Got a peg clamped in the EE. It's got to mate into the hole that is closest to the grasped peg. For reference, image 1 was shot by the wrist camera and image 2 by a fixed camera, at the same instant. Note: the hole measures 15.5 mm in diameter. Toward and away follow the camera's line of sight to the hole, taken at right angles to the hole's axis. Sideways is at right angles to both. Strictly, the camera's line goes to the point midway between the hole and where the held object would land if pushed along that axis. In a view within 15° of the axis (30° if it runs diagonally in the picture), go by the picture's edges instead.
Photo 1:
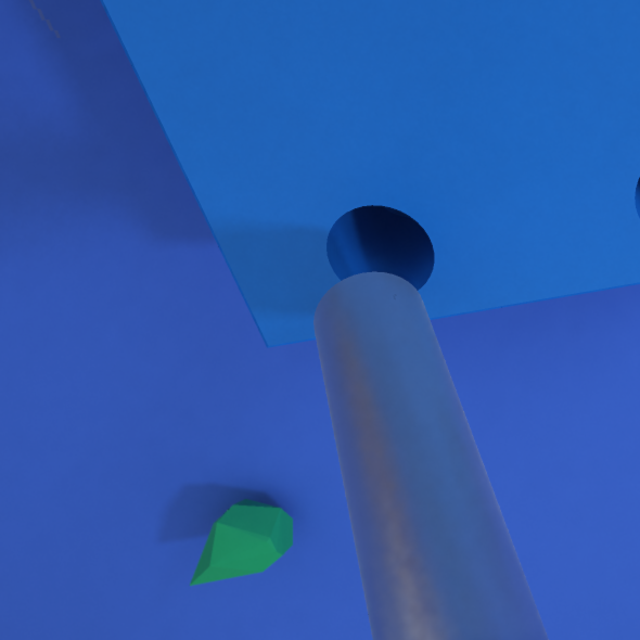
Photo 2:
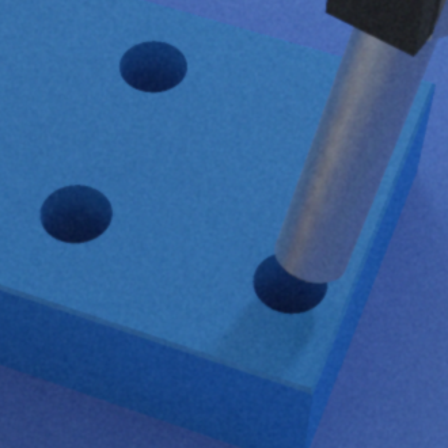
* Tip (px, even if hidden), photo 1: [368, 313]
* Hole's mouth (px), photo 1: [380, 254]
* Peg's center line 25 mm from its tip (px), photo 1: [403, 436]
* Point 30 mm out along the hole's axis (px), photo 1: [331, 384]
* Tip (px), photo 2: [308, 262]
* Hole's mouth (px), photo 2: [290, 282]
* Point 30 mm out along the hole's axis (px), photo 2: [300, 194]
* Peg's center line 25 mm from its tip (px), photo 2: [345, 164]
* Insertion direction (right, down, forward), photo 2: [0.01, 0.53, 0.84]
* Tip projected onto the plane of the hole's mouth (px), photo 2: [304, 290]
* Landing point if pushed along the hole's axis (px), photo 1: [382, 275]
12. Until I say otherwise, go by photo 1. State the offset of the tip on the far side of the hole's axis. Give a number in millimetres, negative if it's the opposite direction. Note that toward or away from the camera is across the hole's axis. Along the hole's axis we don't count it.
3.2
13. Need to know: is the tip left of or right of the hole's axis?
Right
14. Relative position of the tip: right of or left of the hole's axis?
Right
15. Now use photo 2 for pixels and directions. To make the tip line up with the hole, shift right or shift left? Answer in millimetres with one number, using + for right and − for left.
-3.1
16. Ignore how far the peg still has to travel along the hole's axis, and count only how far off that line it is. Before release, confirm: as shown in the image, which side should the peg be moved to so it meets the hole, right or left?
Left
